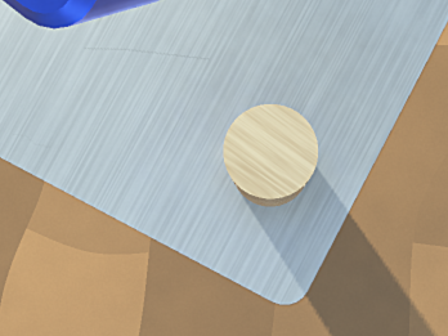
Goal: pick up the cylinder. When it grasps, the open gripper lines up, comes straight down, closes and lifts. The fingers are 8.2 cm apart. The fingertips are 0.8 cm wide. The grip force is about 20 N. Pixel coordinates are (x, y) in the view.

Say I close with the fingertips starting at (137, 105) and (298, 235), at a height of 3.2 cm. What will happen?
A finger catches its edge, and pushes it aside.
